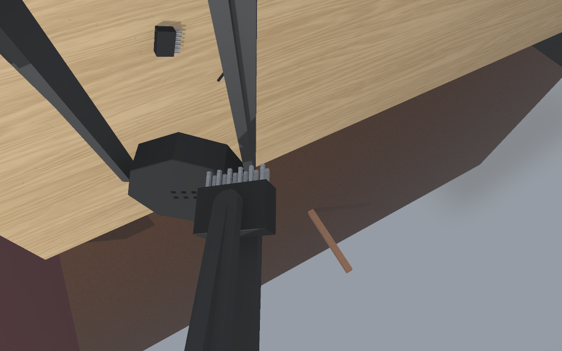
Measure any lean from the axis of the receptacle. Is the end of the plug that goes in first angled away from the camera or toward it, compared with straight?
toward

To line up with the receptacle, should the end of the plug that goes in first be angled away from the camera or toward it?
away

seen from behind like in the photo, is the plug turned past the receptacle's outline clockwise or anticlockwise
anticlockwise

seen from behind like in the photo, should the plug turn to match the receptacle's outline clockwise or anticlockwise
clockwise

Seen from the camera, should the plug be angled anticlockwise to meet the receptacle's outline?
No

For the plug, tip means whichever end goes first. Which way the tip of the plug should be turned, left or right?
It should be turned to the right.

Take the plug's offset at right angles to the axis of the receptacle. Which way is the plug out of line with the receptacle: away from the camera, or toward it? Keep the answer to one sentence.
It is out of line toward the camera.

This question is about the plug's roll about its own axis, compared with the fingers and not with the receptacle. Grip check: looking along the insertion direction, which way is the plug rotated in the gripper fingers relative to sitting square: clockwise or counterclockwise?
Clockwise

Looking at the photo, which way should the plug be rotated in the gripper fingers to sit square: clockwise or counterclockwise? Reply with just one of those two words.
counterclockwise

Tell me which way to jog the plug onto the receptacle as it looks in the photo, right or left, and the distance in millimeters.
Left, 15.7 millimeters
